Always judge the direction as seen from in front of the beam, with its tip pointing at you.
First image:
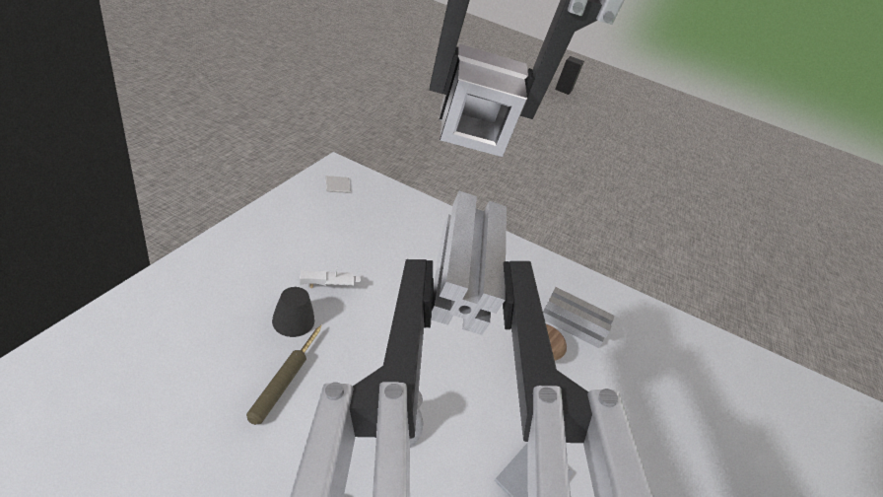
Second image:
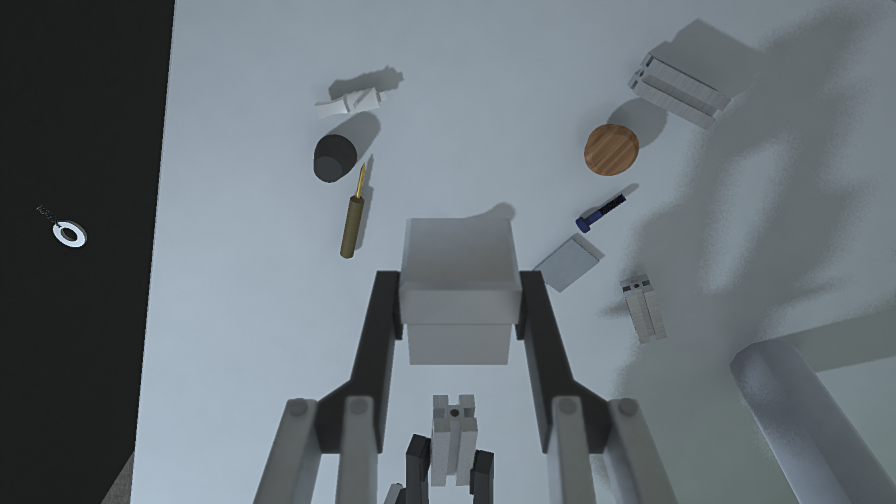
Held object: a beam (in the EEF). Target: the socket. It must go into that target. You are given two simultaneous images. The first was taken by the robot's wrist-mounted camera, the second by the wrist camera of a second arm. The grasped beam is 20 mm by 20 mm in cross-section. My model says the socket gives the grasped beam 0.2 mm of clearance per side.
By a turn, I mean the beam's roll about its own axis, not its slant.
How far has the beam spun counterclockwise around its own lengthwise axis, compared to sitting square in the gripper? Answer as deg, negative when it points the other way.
18.8
